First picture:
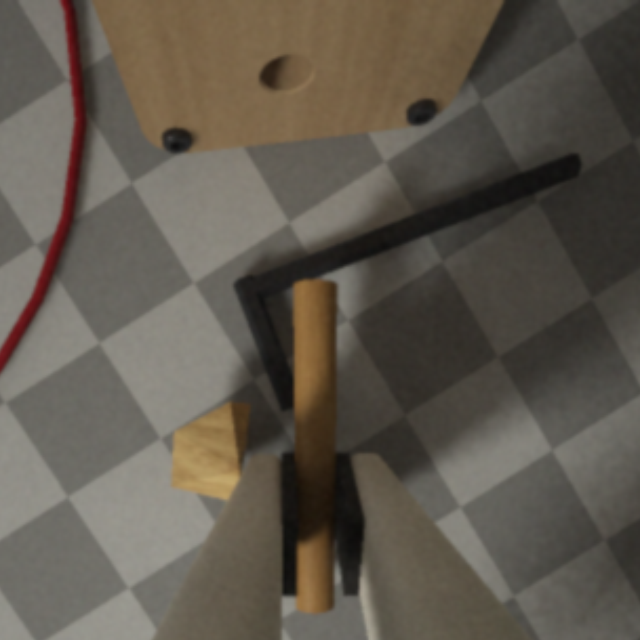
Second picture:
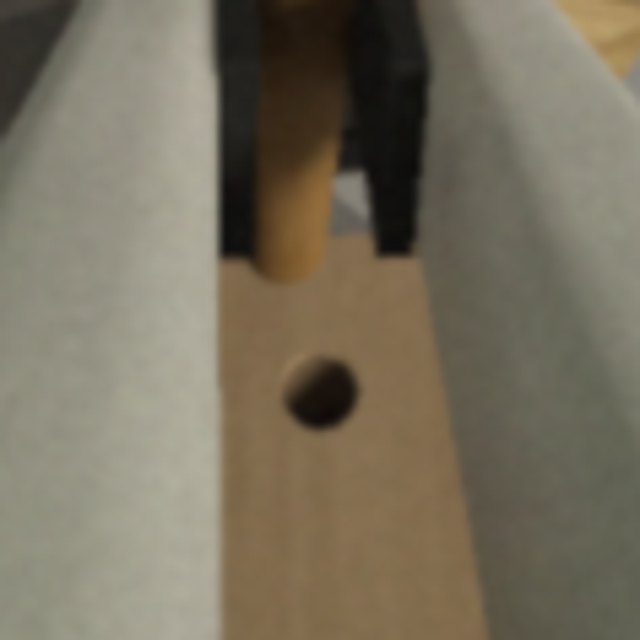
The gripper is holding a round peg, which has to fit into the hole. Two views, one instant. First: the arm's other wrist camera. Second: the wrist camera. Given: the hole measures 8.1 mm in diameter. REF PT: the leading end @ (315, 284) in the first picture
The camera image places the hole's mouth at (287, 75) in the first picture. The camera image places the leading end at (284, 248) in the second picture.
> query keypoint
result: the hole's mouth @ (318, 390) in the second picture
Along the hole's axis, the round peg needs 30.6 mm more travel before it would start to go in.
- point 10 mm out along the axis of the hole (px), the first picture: (295, 142)
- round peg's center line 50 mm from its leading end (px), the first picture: (315, 569)
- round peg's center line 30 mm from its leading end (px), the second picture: (298, 59)
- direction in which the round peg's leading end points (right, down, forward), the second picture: [0.00, 0.59, 0.81]
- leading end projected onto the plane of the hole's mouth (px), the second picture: (307, 350)
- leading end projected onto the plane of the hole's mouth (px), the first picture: (292, 94)
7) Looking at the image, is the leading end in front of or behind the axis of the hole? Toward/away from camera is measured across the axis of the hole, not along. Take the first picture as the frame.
behind
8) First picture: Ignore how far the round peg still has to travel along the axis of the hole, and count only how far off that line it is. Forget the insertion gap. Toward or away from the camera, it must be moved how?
Toward the camera
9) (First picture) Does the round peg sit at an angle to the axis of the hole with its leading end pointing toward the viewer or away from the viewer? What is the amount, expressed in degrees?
toward, 5°
